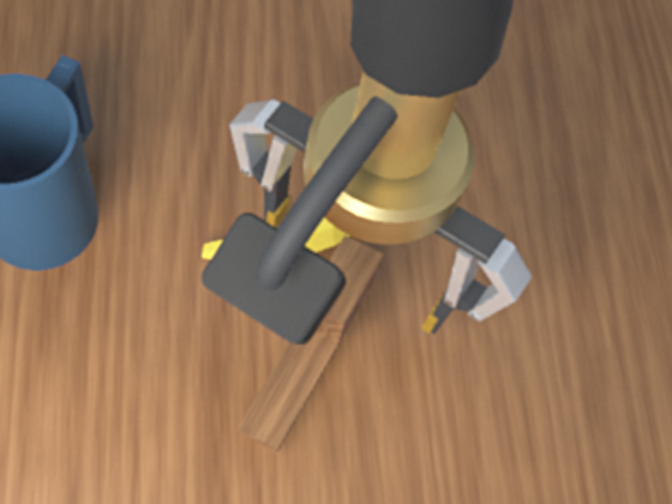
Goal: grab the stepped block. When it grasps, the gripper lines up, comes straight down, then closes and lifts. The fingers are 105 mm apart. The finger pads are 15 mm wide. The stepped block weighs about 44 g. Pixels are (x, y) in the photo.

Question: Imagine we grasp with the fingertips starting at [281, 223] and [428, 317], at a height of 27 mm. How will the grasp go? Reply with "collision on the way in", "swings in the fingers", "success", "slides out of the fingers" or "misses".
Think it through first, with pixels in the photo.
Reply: Way in: clear.
The fingers overlap it by 15 mm from their tips.
Width at the pads: 27 mm
Once gripped, the pads press on it head-on.
Weight: about 44 g
Center of mass: [327, 316], 31 mm horizontally from the middle of where it's gripped
The pads can hold that.
Answer: success
